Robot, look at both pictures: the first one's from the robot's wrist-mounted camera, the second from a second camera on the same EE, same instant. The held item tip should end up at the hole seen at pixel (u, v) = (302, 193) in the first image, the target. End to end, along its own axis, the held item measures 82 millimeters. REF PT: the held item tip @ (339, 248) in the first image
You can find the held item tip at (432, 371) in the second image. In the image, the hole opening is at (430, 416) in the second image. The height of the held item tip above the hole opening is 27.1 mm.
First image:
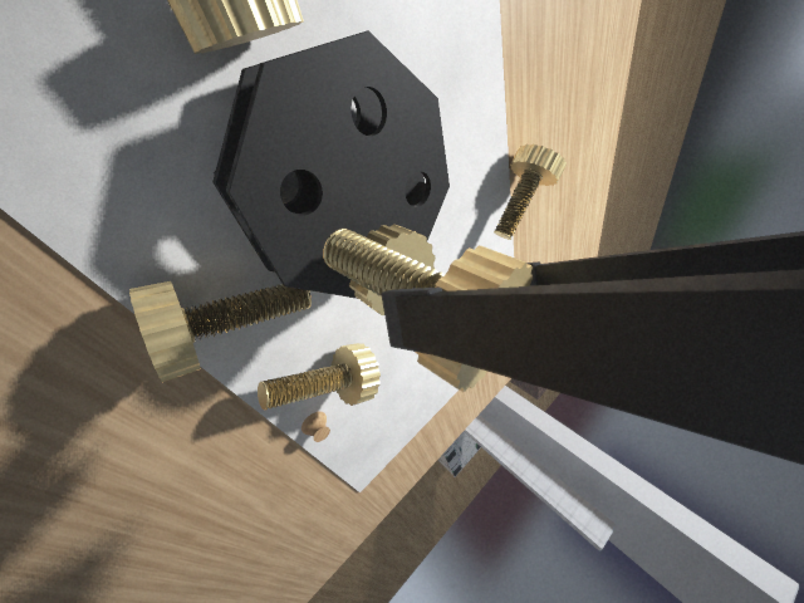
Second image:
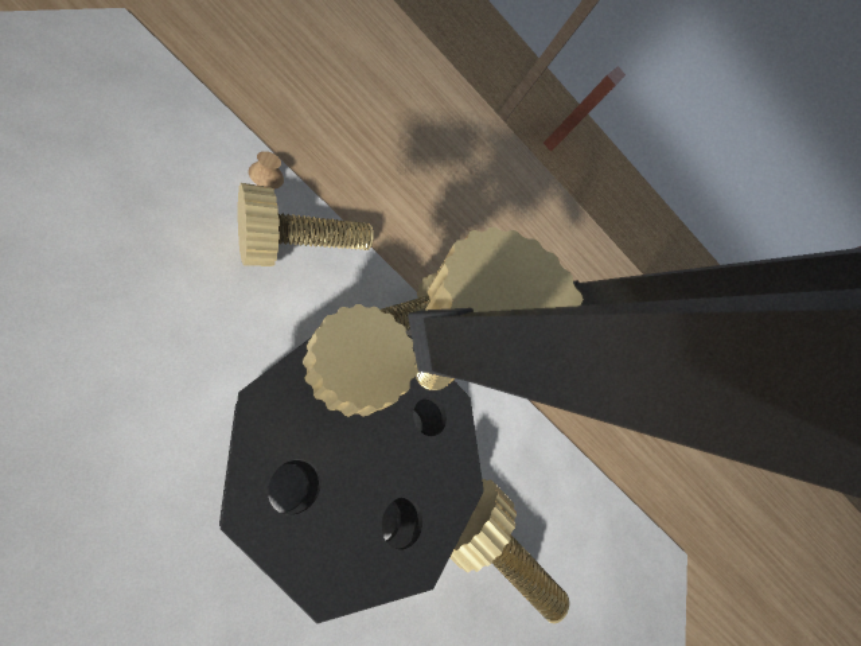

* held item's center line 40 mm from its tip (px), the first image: (403, 281)
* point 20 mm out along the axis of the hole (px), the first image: (321, 200)
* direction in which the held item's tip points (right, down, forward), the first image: [-0.75, -0.42, 0.51]
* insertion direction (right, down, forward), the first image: [-0.63, -0.39, 0.67]
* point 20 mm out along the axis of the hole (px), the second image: (449, 409)
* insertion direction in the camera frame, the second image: [-0.50, 0.39, 0.77]
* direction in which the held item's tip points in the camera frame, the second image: [-0.31, 0.42, 0.85]
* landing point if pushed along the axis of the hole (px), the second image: (408, 385)
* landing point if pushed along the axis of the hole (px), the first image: (313, 233)
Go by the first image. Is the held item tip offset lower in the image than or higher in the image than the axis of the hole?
lower
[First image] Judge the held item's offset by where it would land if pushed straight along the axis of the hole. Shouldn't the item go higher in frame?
Yes
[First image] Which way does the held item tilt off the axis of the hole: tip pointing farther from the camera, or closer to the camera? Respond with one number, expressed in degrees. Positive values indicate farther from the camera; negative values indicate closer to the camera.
-12
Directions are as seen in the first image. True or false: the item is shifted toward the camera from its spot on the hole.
False
